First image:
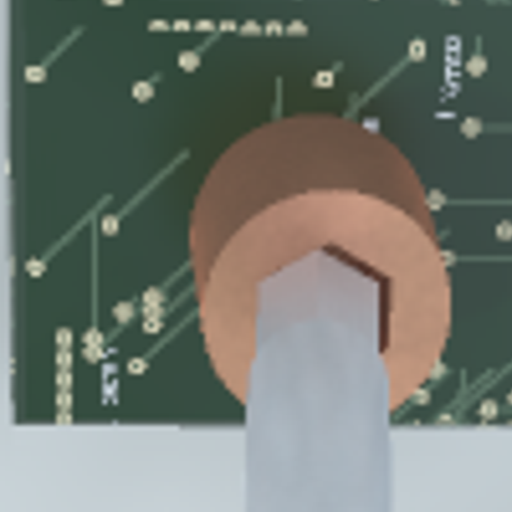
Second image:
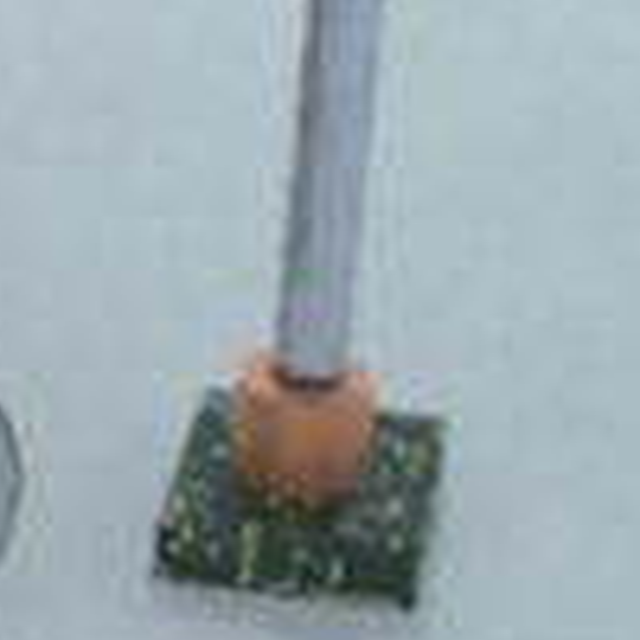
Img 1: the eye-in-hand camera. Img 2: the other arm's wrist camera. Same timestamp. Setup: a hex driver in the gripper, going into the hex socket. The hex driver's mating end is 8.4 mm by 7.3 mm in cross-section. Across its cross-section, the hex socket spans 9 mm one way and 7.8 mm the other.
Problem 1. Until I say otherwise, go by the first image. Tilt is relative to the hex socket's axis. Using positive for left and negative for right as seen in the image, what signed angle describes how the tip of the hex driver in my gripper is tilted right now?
-5°
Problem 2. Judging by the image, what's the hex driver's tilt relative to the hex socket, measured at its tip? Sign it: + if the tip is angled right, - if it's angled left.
5°
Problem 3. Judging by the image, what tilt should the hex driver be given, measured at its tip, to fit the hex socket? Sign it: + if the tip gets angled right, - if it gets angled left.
-5°
